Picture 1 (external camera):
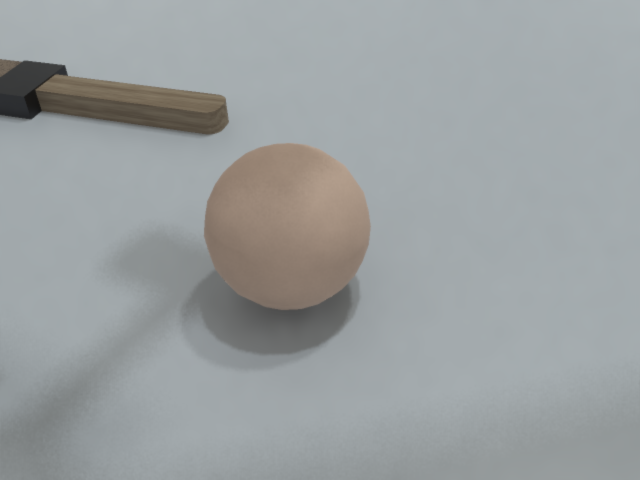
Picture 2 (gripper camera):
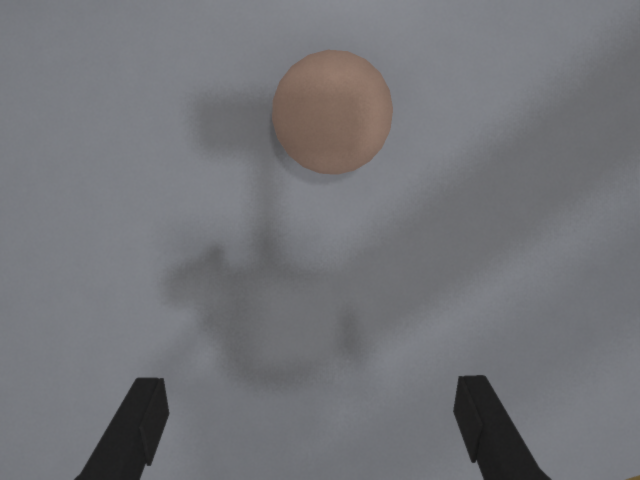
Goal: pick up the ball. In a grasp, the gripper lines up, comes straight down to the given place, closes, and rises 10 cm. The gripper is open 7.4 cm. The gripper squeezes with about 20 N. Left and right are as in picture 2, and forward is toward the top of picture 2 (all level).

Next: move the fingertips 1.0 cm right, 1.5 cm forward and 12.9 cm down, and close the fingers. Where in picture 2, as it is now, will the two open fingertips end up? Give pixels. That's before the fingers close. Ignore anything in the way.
[256, 182] and [408, 182]

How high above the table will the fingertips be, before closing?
3.3 cm

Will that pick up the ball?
No

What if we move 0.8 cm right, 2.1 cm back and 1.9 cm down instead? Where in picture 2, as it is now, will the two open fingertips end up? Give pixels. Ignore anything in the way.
[219, 406] and [458, 404]

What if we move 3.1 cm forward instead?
[149, 292] and [470, 290]
